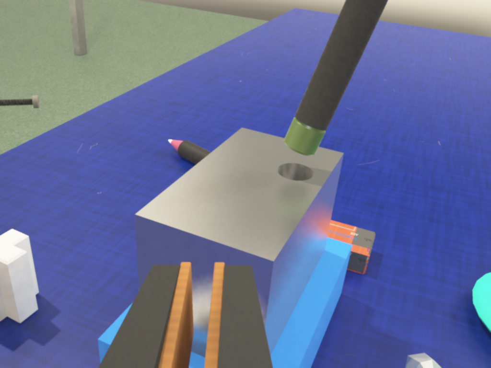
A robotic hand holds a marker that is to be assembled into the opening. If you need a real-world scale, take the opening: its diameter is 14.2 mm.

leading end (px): (298, 148)
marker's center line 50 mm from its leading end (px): (357, 20)
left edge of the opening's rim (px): (277, 169)
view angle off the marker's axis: 74 degrees
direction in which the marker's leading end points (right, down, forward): [-0.36, 0.85, 0.38]
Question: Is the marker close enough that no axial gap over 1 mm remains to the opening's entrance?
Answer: no
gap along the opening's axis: 9.4 mm
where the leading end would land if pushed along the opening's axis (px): (295, 170)
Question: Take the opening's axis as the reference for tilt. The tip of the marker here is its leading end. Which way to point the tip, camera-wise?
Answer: Away from the camera.
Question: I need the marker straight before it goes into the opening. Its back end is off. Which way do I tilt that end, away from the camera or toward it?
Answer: Toward the camera.
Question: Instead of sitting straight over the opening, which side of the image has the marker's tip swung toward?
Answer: Left
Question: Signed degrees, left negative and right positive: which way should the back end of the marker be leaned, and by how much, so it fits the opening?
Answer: -16°
